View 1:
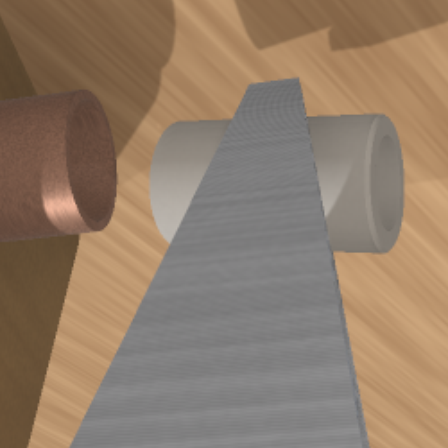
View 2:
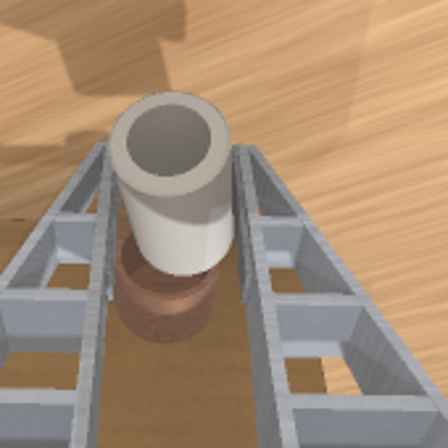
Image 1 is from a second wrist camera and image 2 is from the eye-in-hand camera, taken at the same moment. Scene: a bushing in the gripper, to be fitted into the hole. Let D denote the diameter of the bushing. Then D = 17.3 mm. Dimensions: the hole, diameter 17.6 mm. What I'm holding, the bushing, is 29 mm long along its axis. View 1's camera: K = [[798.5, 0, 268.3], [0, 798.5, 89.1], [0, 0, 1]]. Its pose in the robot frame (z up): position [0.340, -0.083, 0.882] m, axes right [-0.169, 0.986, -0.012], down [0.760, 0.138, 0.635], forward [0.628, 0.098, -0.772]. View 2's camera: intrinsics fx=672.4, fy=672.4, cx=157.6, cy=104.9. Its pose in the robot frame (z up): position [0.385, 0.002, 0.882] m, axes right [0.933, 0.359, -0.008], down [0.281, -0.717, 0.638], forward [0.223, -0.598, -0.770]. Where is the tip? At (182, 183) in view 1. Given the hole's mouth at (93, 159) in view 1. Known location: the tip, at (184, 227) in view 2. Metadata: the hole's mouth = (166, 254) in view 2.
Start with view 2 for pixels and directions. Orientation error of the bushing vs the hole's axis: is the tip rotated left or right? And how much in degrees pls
right, 6°

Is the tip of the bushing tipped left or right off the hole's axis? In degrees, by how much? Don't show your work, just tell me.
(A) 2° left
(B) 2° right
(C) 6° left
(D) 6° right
D

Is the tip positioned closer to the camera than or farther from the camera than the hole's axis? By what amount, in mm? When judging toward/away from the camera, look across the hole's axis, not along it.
closer, 3.9 mm

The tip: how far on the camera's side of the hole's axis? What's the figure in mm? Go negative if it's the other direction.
+3.9

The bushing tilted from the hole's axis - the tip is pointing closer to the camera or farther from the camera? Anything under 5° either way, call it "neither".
farther

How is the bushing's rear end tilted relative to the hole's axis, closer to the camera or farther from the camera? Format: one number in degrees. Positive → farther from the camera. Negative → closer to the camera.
-16
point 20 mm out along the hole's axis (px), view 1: (229, 142)
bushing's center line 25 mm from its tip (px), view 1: (354, 182)
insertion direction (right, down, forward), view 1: [-0.98, 0.13, 0.12]
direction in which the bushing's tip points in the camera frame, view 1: [-0.92, 0.05, 0.40]
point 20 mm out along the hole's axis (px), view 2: (169, 182)
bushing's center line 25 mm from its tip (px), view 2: (171, 155)
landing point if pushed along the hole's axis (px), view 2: (181, 272)
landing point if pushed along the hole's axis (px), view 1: (94, 193)

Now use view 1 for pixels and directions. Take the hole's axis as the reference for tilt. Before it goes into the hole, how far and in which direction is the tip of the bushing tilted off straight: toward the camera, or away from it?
16° away from the camera

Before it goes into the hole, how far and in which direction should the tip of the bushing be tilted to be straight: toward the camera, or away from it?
16° toward the camera
